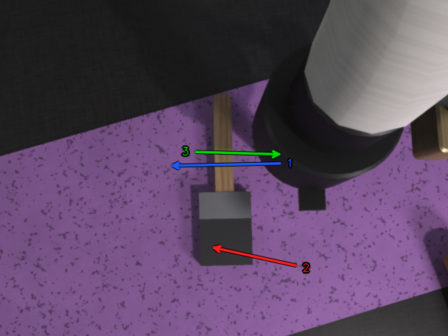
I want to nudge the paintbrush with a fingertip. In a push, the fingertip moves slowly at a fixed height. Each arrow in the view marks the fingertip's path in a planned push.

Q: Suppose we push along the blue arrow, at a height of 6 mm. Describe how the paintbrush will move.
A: It slides, and turns counterclockwise by about 45° (seen from above).
